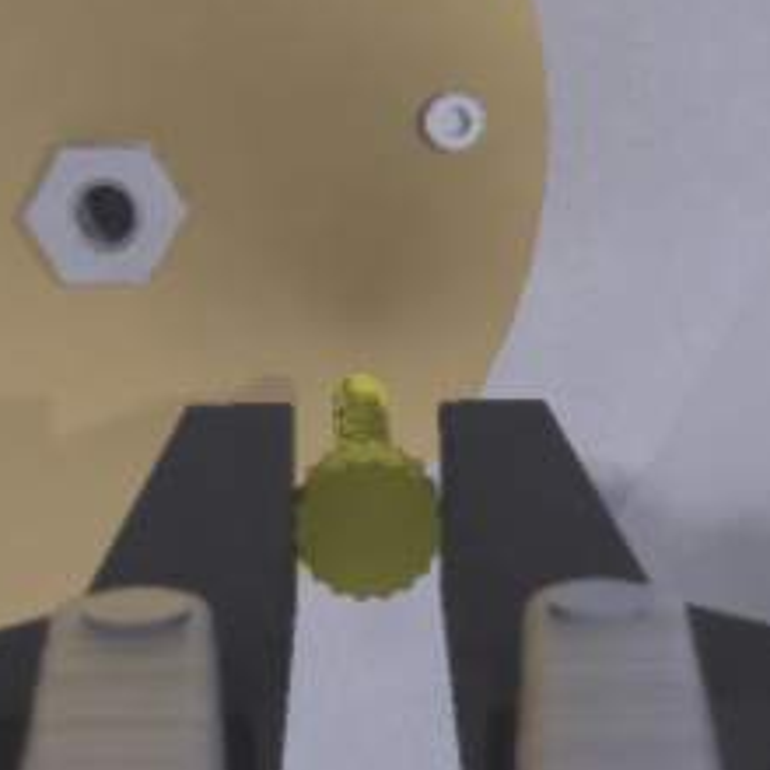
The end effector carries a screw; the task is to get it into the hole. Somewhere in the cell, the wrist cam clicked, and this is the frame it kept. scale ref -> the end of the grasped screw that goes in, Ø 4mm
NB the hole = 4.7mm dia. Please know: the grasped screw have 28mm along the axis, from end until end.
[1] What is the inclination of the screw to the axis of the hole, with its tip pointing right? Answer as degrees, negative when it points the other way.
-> -1
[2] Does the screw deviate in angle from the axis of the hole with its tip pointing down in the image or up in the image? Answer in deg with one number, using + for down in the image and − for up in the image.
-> -5
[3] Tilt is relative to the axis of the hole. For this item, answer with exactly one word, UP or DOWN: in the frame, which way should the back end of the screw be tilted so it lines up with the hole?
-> UP
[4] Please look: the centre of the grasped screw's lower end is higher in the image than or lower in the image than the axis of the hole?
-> Lower
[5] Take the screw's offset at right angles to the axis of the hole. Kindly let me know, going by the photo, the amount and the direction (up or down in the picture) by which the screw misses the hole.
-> Down, 12.6 mm
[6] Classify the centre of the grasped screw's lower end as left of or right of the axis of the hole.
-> Right
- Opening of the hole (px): (104, 216)
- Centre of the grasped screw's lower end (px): (360, 398)
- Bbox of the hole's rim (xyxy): [74, 186, 134, 245]
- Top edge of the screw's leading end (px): (360, 373)
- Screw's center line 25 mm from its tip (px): (367, 515)
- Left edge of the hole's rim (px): (74, 216)
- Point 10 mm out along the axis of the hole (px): (89, 235)
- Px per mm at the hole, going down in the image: 12.6
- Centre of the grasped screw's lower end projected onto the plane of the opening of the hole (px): (360, 371)
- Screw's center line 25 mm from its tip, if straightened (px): (360, 485)
